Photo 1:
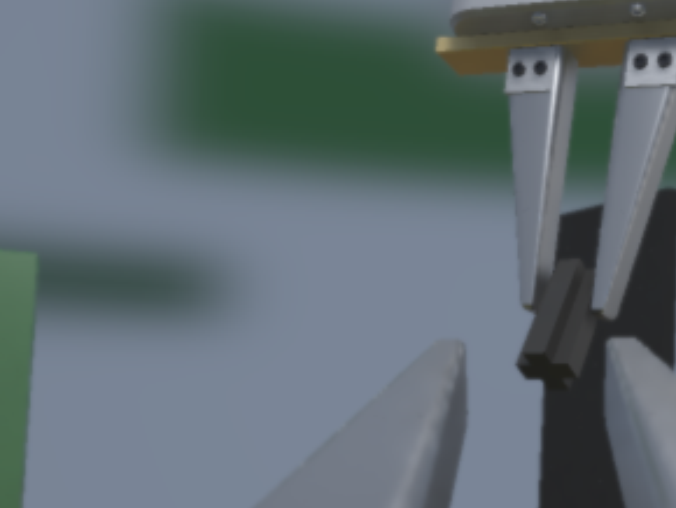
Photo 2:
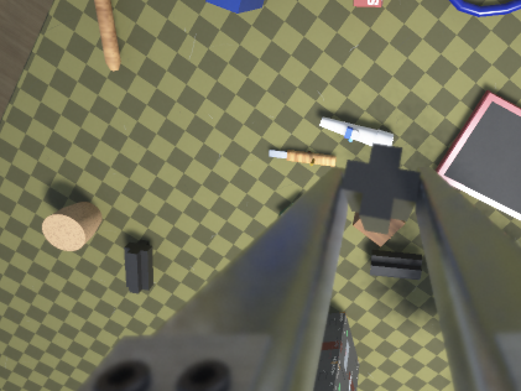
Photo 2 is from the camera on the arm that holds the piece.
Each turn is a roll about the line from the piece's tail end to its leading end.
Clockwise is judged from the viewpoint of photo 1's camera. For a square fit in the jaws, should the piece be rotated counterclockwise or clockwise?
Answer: Clockwise
